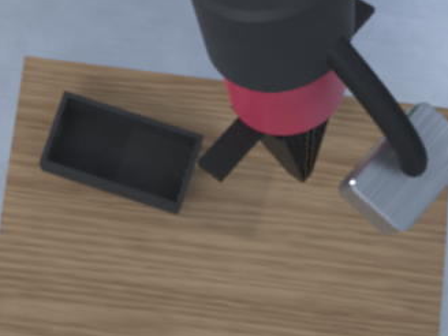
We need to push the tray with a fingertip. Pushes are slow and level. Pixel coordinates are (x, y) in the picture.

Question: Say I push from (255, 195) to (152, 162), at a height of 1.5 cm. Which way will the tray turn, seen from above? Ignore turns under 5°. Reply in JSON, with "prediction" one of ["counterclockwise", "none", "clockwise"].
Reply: {"prediction": "none"}
